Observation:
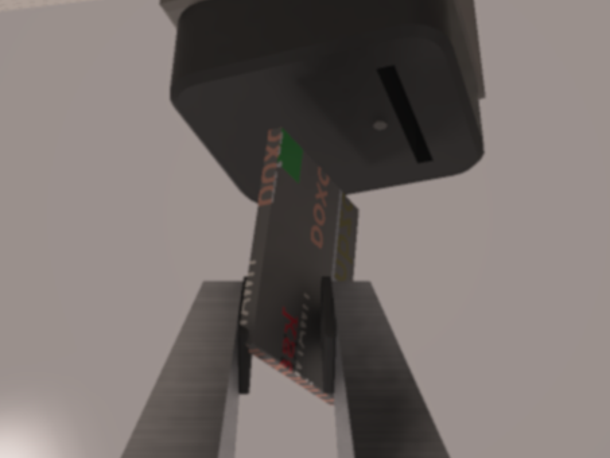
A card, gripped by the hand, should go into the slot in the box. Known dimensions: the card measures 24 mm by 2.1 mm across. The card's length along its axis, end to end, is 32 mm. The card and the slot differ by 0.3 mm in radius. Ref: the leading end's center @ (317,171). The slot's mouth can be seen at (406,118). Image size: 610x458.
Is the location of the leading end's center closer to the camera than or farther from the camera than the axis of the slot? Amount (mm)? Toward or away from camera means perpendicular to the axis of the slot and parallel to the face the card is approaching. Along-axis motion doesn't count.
Farther, 3.0 mm
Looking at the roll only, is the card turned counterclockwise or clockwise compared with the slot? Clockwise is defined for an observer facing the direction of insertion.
Counterclockwise
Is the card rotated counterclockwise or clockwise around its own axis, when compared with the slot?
Counterclockwise
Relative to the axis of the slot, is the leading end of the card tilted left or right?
Right
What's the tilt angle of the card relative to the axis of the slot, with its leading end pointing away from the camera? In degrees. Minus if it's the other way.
-1
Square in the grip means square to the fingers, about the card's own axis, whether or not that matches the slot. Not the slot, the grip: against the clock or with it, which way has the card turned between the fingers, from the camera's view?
against
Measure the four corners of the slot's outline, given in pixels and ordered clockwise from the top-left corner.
(375,68), (394,64), (433,160), (417,163)
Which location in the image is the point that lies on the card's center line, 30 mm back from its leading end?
(295,363)
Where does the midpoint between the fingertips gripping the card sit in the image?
(287,303)
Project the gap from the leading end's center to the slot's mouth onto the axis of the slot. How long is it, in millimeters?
7.1 mm
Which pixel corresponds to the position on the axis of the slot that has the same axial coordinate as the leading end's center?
(409,157)
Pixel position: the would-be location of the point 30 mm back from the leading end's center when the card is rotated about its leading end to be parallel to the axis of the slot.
(315,361)
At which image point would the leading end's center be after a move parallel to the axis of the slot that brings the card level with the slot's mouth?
(317,133)
